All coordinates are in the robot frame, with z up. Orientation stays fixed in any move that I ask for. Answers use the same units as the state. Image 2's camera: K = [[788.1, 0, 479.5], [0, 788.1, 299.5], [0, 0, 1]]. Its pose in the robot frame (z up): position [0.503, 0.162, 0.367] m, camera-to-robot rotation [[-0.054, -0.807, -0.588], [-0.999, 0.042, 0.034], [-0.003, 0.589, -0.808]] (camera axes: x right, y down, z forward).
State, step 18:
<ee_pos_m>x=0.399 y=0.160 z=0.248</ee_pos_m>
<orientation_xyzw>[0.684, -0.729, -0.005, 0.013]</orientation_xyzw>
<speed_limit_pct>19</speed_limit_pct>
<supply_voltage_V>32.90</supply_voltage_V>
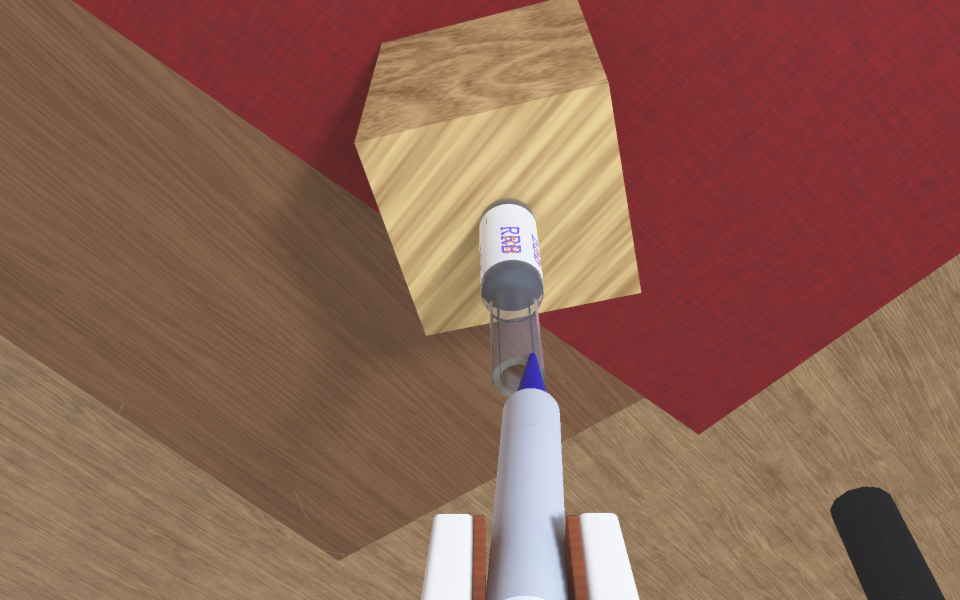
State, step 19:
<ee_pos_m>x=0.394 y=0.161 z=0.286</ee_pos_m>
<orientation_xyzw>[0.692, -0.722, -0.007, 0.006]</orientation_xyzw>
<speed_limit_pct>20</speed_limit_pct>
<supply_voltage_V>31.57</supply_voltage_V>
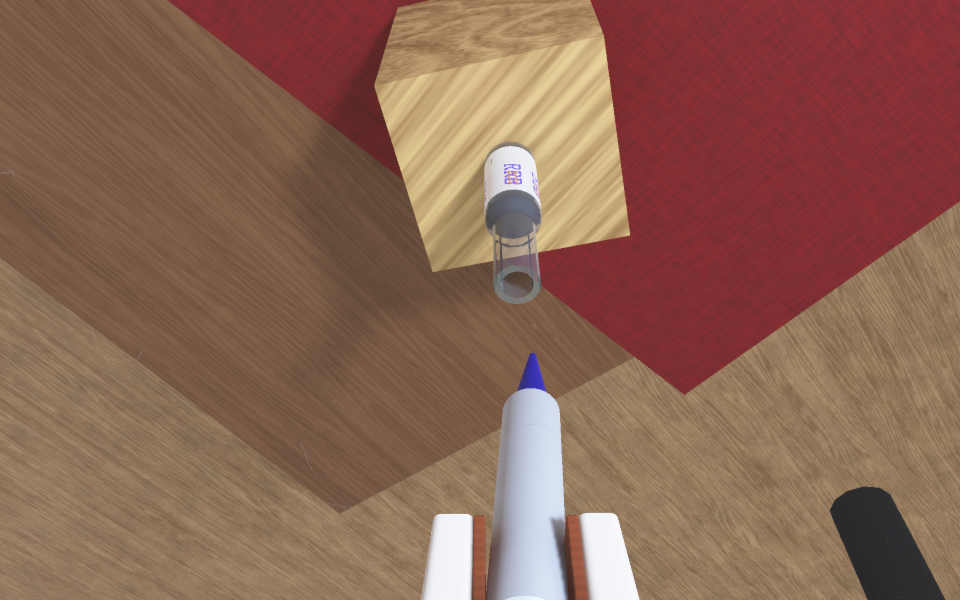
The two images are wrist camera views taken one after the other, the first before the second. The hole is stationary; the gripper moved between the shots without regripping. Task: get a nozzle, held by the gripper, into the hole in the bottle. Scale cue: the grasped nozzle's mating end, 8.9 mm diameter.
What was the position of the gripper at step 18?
x=0.399 y=0.160 z=0.248
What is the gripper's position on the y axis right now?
0.161 m
